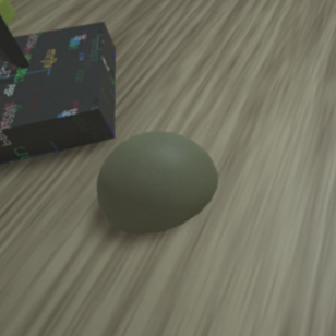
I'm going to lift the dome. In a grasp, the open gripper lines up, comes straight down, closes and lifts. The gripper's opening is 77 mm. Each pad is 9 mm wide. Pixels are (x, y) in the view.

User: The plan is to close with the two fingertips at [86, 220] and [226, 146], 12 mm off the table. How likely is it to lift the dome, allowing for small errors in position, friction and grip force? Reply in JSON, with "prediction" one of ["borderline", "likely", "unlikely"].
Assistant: {"prediction": "borderline"}
